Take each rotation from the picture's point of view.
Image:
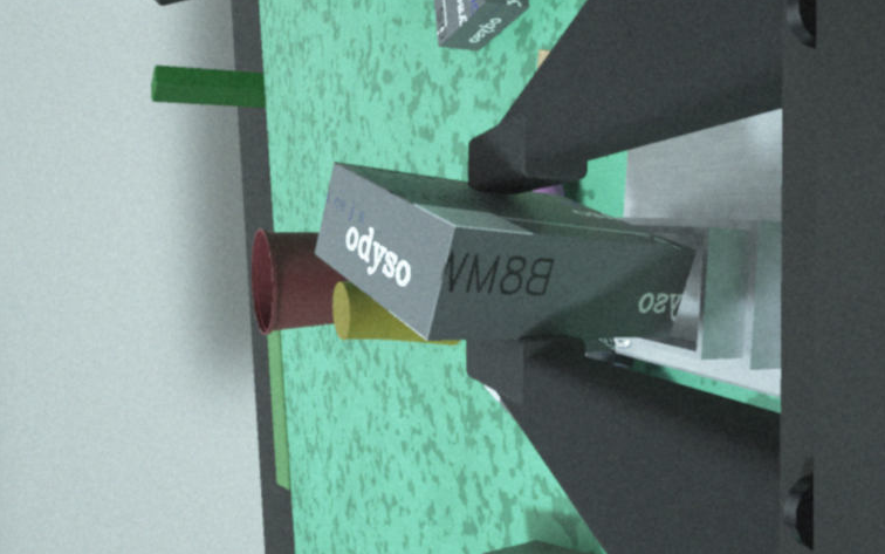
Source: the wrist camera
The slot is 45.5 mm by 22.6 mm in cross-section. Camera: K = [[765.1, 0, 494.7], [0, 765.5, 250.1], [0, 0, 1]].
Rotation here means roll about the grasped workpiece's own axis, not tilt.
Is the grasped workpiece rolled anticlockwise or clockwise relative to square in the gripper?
clockwise
